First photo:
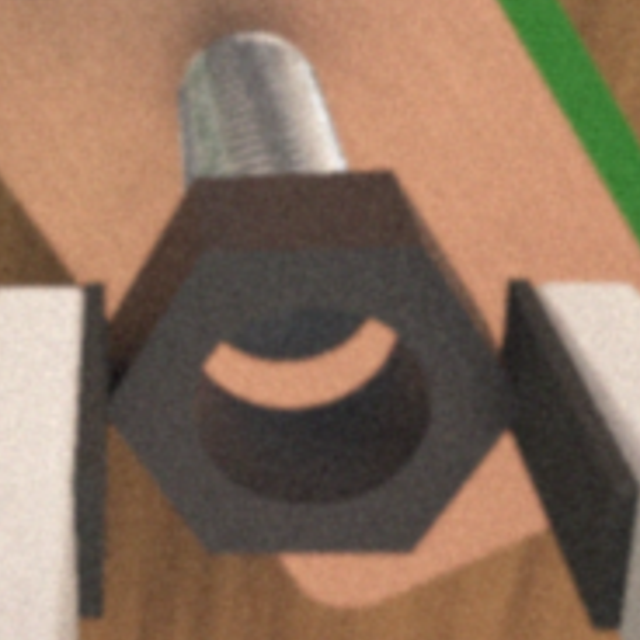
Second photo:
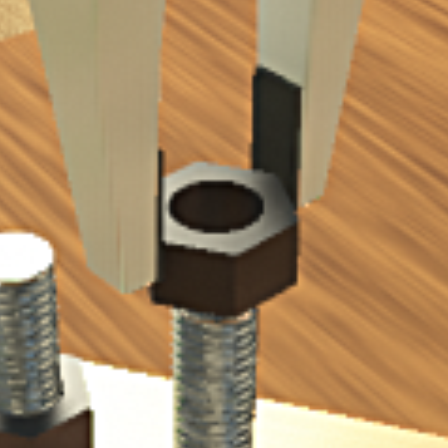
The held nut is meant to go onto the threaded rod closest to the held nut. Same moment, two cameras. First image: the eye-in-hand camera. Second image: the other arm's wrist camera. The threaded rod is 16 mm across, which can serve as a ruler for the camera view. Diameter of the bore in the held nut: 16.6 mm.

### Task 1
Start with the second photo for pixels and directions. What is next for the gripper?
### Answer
It's lined up and straight, so slide it straight on.
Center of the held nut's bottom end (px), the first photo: [291, 318]
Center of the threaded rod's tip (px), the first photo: [287, 287]
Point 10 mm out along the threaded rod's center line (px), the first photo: [299, 347]
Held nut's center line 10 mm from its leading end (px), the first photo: [305, 383]
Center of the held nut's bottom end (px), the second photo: [214, 270]
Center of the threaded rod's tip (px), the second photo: [215, 294]
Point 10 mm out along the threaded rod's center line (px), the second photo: [216, 248]
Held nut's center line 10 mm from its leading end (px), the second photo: [215, 223]
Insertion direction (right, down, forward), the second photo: [0.03, 0.81, 0.59]
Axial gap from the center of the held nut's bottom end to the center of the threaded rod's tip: 5 mm
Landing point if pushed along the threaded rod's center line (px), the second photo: [214, 294]
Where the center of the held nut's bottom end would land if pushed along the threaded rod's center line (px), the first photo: [285, 287]
